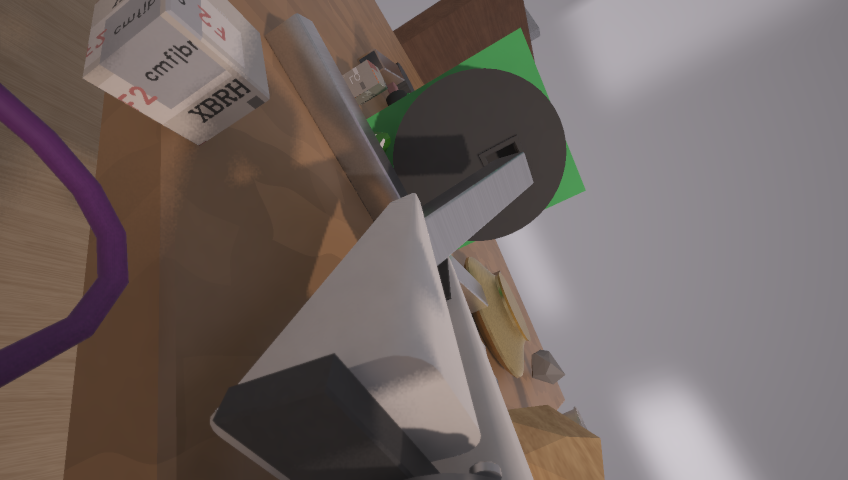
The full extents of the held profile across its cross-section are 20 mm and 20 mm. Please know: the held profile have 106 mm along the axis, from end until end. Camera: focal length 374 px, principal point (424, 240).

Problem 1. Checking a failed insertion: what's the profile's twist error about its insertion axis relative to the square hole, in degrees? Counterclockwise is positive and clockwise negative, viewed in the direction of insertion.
-5°
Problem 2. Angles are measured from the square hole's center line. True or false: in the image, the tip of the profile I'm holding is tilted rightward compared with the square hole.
True
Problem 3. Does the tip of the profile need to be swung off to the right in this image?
No.
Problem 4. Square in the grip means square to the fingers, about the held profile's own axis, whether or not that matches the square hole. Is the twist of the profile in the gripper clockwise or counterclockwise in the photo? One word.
counterclockwise
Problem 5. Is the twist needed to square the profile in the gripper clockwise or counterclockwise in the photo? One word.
clockwise
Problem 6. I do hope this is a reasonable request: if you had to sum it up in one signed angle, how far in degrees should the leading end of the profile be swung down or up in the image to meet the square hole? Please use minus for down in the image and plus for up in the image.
-8°
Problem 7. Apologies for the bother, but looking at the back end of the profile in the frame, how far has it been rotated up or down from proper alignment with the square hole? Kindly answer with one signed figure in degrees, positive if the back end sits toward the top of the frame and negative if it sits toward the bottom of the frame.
-8°
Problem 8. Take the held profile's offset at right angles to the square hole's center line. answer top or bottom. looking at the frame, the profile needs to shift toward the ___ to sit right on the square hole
bottom
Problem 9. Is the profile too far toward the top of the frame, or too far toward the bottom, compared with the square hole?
Too far toward the top
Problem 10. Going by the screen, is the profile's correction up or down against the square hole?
The correction is down on the screen.
